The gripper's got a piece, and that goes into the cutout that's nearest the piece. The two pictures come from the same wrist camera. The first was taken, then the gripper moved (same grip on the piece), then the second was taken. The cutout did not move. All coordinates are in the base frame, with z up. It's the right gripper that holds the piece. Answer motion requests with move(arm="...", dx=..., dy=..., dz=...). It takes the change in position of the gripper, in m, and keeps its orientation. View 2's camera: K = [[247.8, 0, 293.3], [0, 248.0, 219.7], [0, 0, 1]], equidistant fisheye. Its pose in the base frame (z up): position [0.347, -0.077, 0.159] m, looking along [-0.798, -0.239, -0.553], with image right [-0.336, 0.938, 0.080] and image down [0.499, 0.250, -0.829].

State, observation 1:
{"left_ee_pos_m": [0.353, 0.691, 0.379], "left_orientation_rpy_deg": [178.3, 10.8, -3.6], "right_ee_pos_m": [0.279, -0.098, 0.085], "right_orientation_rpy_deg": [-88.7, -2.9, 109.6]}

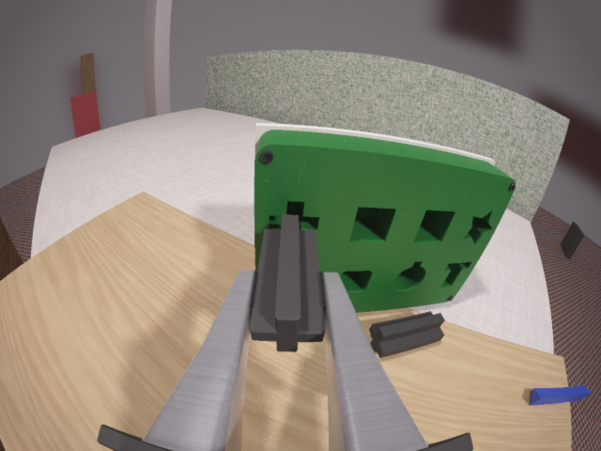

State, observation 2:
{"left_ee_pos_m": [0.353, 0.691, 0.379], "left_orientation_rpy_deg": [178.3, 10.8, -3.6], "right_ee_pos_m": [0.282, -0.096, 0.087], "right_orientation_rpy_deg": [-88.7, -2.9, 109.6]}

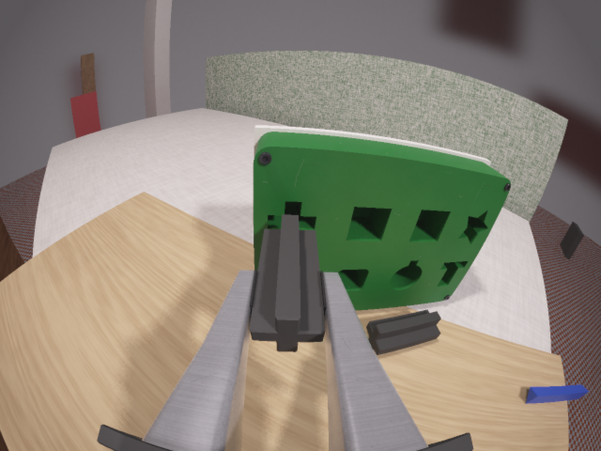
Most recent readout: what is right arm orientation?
[-88.7, -2.9, 109.6]

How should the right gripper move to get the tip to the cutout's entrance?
move(arm="right", dx=-0.010, dy=-0.003, dz=0.000)
